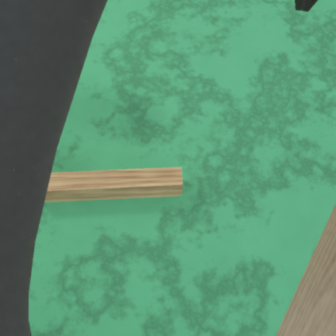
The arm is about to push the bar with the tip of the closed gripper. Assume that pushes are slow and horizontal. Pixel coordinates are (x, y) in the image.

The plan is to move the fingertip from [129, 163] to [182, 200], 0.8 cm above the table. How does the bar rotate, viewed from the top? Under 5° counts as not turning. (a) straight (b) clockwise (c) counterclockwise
b
